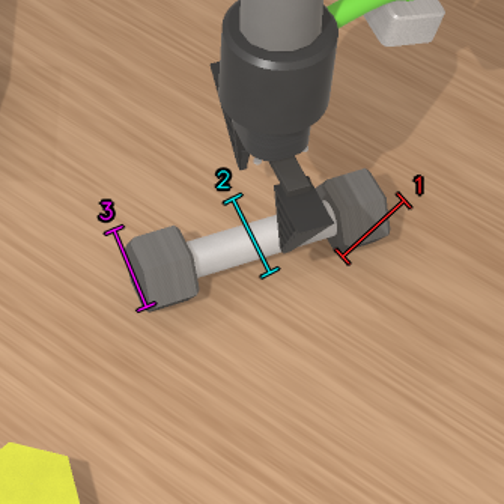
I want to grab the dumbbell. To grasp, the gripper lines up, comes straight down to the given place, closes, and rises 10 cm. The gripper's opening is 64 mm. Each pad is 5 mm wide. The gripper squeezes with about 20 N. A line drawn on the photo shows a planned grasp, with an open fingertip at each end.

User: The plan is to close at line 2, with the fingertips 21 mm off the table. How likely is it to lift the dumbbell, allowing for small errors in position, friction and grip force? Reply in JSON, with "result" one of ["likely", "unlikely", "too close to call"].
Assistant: {"result": "likely"}
